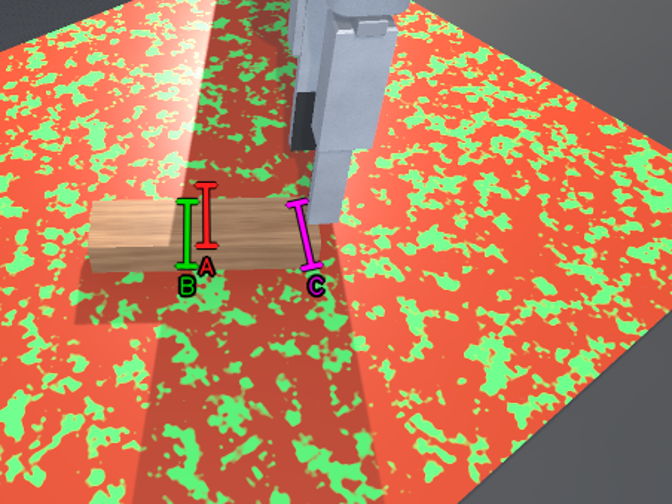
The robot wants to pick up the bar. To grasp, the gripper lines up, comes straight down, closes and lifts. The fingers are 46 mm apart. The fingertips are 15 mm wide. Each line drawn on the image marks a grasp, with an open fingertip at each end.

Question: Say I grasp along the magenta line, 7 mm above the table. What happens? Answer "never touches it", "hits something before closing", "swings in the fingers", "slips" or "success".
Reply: success
